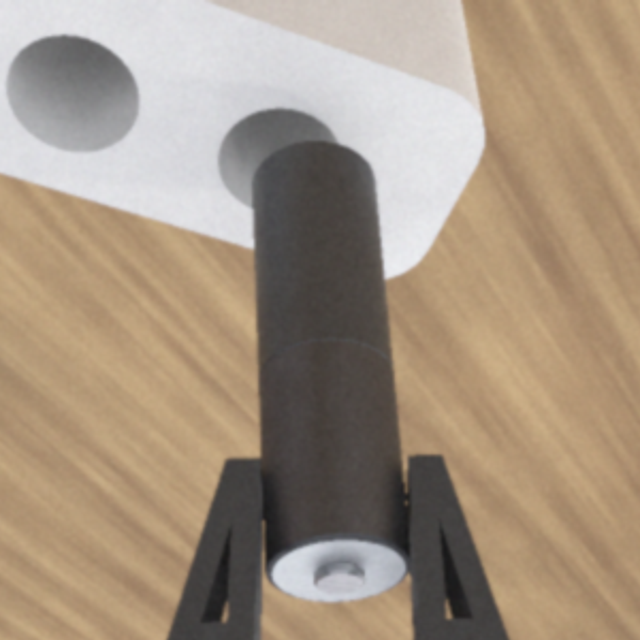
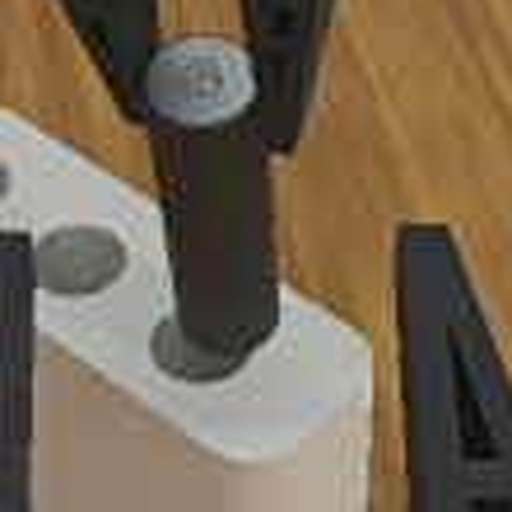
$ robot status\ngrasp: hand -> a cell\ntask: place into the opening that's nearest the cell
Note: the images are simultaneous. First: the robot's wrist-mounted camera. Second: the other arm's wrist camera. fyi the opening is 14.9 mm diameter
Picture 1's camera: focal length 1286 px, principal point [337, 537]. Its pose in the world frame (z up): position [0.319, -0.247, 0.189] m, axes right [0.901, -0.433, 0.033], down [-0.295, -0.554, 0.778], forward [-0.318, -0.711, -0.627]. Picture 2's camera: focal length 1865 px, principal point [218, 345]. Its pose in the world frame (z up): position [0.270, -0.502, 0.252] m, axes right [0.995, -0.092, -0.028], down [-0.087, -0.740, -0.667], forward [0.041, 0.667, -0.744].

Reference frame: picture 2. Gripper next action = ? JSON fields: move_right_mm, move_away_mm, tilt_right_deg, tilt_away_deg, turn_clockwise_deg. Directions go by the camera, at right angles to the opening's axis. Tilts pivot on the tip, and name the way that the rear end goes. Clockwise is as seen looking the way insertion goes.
{"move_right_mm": -4.0, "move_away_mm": 0.2, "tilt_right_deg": 3, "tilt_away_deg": 10, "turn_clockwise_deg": 0}
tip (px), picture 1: [313, 184]
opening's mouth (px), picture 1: [280, 163]
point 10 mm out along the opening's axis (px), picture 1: [281, 215]
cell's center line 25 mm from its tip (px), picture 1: [325, 361]
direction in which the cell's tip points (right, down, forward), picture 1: [-0.06, -0.88, 0.47]
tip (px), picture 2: [229, 314]
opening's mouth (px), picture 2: [201, 343]
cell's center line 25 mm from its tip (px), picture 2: [216, 207]
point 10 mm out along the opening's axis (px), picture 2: [198, 294]
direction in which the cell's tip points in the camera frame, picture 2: [0.07, 0.52, 0.85]
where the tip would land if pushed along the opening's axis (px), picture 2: [230, 343]
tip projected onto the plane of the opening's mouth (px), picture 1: [312, 153]
